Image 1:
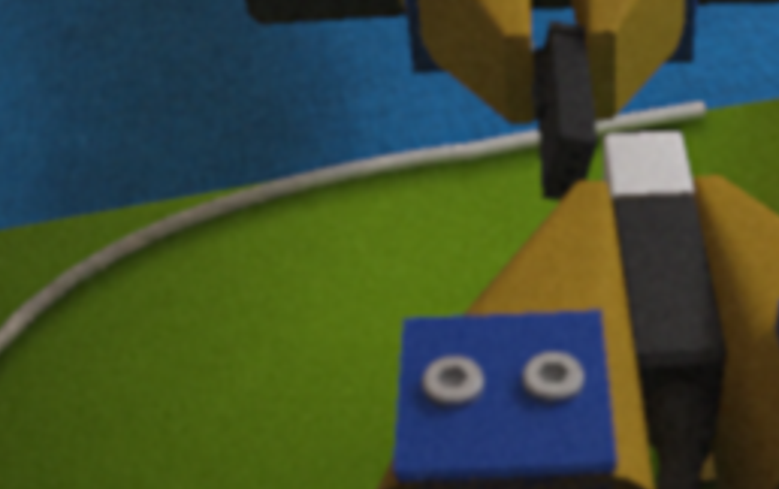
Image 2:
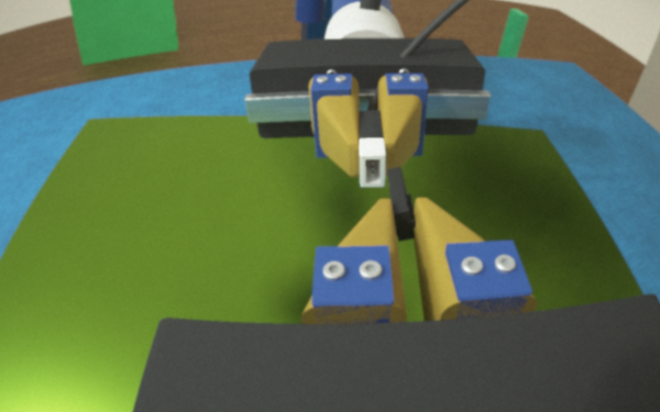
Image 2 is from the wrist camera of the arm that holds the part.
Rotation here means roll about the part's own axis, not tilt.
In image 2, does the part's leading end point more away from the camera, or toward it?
away
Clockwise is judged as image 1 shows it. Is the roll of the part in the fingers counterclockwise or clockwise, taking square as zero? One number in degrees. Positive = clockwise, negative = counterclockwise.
14
